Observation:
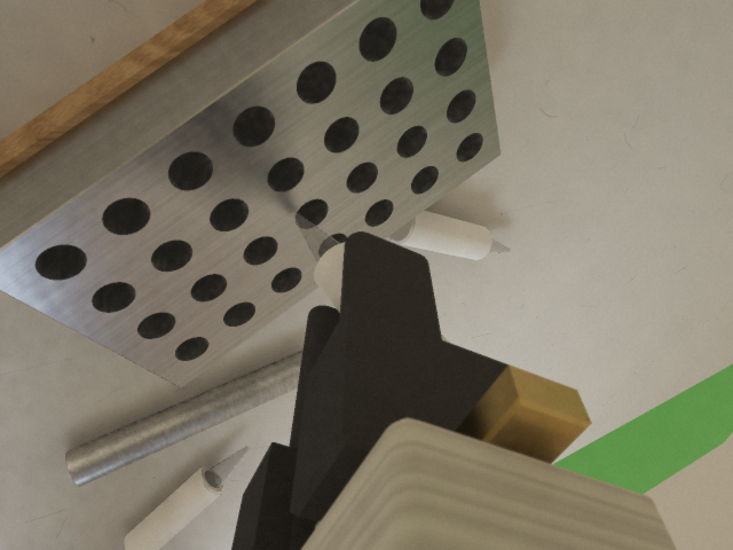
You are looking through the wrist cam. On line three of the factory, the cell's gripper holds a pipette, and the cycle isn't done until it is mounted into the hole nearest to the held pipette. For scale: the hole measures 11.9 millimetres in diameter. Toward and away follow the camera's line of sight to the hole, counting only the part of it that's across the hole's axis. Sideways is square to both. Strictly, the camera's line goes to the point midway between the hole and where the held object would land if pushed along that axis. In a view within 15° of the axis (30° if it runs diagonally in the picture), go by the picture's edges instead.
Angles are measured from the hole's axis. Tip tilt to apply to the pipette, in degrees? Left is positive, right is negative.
-3°

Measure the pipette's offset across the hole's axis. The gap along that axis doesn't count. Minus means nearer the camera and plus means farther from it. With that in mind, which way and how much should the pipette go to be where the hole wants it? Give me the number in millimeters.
+5.1 mm

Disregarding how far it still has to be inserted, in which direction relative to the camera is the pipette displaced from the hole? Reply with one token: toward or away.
toward

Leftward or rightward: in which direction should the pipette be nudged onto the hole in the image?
Rightward
